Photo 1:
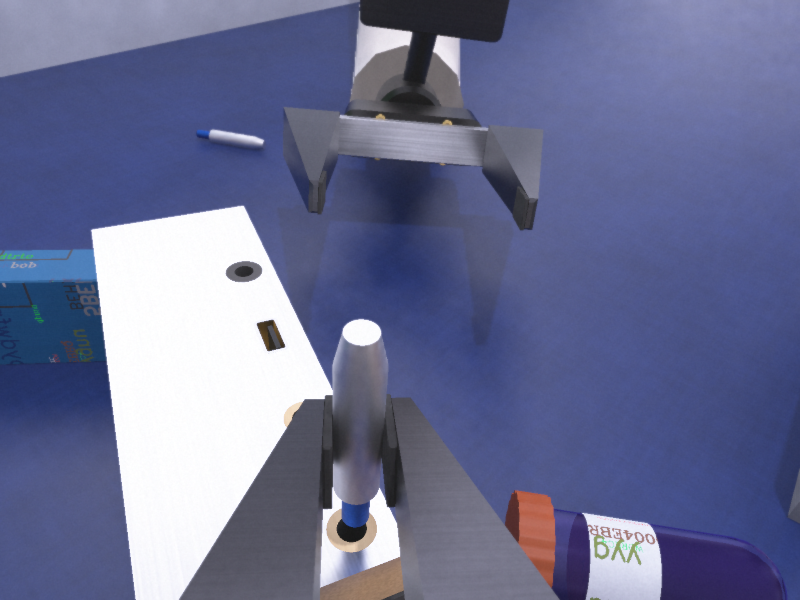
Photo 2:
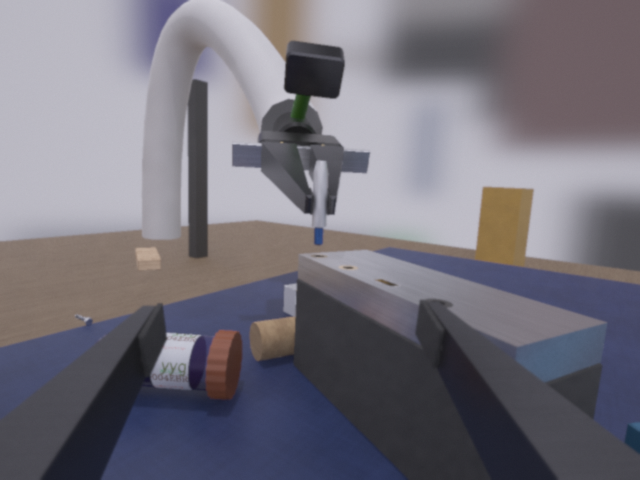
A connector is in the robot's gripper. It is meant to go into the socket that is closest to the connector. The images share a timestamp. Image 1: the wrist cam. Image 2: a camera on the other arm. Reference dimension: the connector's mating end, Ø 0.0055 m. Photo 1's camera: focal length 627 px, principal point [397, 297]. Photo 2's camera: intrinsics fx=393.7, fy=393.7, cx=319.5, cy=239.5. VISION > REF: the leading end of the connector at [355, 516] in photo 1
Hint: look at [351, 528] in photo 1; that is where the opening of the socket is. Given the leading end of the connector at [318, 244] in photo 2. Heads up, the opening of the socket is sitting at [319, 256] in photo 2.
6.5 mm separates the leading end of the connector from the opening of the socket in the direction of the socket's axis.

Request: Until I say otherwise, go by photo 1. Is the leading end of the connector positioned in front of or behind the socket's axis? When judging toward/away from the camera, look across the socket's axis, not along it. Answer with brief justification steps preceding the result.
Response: Photo 1: leading end at [355, 516], socket at [351, 528]
Photo 2: leading end at [318, 244], socket at [319, 256]
Let g be the gap along the axis, d the offset away from photo 1's camera, and s the offset to the right in photo 1
s ≈ 0.6 mm
In photo 1 it looks 2.2 mm out along the axis: 0.52 g + 0.85 d = 2.2
In photo 2 it looks 6.7 mm out along the axis: 0.98 g - 0.19 d - 0.03 s = 6.7
Solving: g = 6.6 mm, d = -1.4 mm
=> In front
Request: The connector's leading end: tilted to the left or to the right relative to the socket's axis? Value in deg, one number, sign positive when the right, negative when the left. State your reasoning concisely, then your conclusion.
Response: Leading end at [355, 516]
30 mm back along its center line: [358, 417]
If it were straight, that would be at [357, 414]
The difference has a component of 0.9 px to the right
At about 5.99 px/mm, that's 0.9 / 5.99 = 0.2 mm
Its upper end leans asin(0.2 / 30) = 0° that way
=> 0
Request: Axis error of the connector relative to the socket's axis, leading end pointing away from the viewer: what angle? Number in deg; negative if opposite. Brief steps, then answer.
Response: If it were straight, the connector would be seen about 33° from end-on
It's seen about 31° from end-on
Its upper end leans 33 - 31 = 2° toward the viewer, so its leading end points away from the viewer
=> 2
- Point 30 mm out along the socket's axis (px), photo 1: [353, 433]
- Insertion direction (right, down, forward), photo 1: [-0.06, 0.79, 0.62]
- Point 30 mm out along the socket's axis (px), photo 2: [321, 205]
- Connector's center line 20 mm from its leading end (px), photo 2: [319, 211]
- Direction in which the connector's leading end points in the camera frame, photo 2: [-0.04, 0.99, 0.14]
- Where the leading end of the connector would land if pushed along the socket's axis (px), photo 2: [317, 255]
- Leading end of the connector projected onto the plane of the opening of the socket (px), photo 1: [354, 535]
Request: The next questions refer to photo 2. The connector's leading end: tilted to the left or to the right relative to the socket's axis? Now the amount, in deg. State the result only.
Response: 0°
